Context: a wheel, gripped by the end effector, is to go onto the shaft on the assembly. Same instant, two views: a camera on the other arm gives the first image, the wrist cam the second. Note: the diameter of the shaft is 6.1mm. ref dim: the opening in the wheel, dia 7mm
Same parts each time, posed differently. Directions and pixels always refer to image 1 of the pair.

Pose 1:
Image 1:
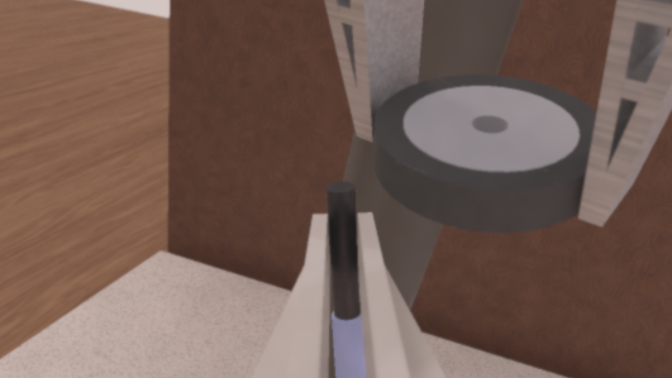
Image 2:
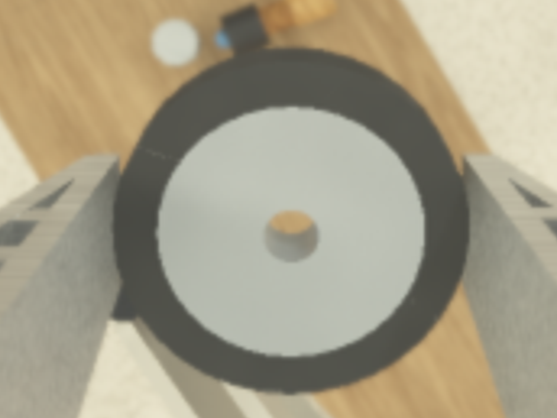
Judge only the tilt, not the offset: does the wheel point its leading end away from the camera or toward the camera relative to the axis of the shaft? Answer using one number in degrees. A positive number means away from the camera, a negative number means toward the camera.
12

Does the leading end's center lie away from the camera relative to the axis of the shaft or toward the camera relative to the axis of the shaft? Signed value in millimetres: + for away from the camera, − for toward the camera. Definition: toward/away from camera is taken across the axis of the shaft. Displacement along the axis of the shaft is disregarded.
-1

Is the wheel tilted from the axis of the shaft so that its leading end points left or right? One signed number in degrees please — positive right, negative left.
-2

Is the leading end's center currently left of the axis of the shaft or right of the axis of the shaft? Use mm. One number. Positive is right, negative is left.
30
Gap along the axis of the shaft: 5 mm

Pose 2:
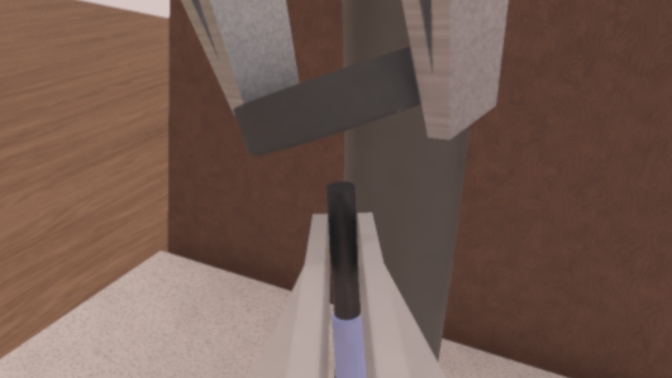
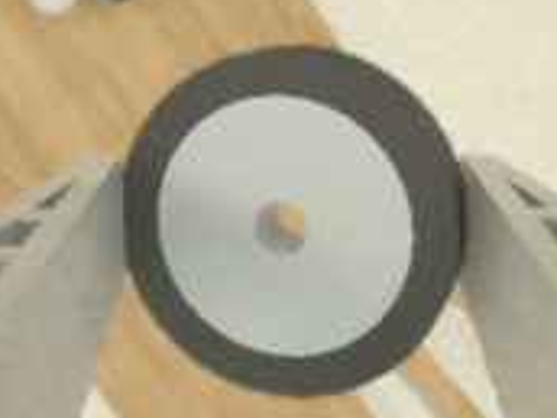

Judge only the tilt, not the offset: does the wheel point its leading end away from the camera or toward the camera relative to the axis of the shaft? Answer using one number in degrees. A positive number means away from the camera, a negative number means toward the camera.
-15

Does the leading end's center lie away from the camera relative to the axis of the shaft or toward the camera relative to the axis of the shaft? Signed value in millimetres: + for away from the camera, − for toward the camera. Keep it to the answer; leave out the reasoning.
-4

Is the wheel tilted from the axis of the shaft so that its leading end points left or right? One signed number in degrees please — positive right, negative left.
16

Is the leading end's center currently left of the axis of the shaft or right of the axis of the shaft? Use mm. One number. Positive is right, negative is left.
5
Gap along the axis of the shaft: 15 mm

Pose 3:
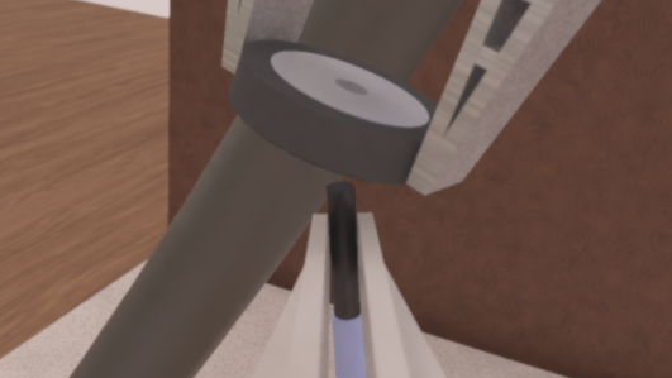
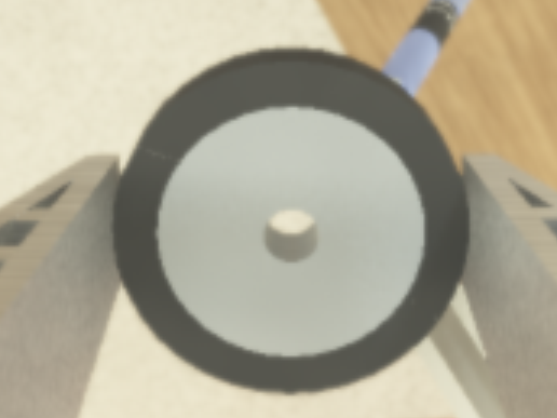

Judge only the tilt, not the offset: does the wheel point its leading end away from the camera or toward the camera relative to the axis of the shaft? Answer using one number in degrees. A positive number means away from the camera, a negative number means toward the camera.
4

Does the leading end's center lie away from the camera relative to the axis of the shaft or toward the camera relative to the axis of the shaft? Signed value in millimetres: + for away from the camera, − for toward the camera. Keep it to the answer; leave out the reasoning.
3

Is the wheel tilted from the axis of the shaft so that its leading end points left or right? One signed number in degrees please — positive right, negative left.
-23

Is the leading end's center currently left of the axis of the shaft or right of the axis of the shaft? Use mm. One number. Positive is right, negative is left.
0
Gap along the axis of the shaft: 12 mm

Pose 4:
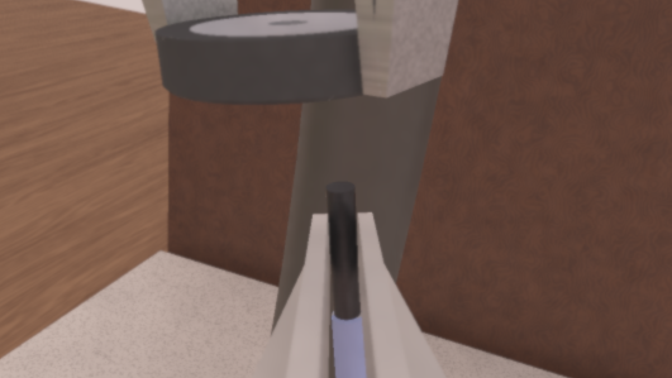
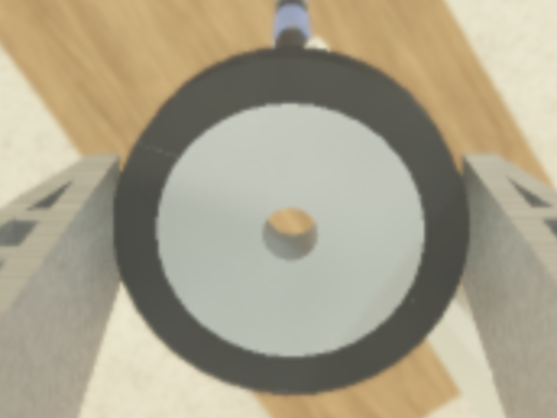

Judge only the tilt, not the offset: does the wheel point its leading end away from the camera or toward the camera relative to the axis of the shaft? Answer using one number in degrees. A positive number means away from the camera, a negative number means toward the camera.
-3

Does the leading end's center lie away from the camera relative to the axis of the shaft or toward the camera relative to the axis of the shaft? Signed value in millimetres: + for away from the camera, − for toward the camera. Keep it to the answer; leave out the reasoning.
-9

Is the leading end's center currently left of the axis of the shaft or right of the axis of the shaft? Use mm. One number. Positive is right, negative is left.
-8
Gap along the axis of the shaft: 26 mm

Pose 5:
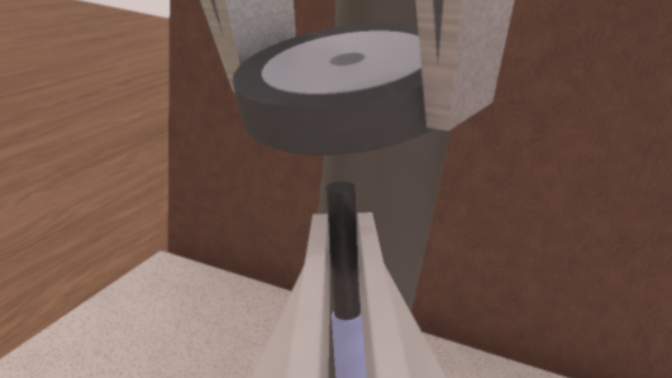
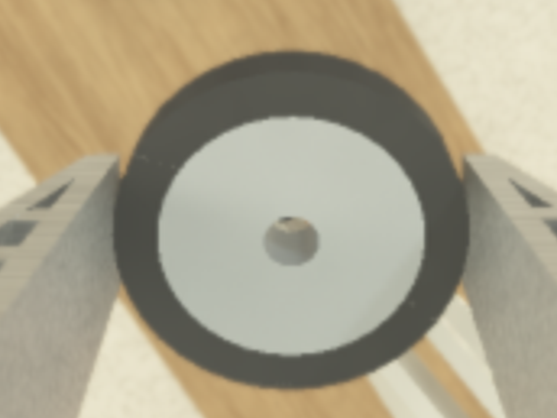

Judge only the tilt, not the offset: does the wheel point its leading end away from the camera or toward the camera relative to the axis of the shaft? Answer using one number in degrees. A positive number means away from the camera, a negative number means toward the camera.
7

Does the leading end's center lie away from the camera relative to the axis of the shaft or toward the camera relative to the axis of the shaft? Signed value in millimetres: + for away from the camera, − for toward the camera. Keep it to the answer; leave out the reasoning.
2

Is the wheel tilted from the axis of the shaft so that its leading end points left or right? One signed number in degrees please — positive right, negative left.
6

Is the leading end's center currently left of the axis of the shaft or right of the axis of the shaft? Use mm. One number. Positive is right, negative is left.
4
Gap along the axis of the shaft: 17 mm

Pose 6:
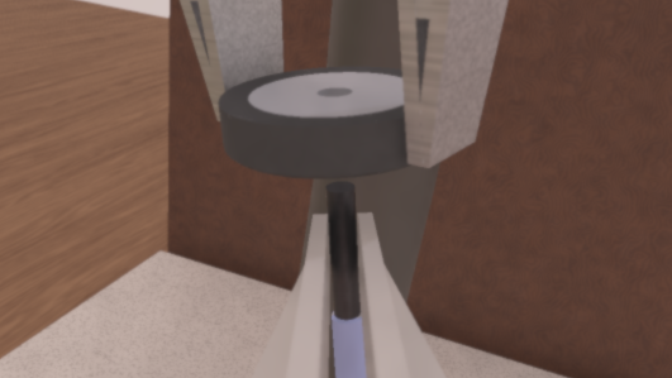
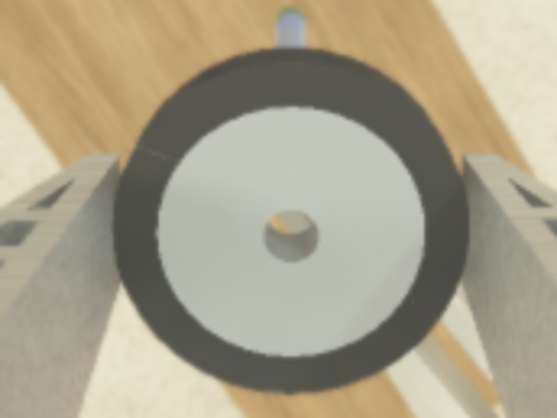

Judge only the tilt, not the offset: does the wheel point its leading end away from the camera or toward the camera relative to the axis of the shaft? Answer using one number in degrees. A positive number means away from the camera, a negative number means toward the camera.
0

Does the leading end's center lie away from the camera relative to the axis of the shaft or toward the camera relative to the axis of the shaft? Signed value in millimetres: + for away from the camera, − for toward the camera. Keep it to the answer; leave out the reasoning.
0

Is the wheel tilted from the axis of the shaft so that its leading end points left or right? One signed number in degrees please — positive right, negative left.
0

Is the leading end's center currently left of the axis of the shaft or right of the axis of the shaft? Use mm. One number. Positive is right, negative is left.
0
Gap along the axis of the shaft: 11 mm
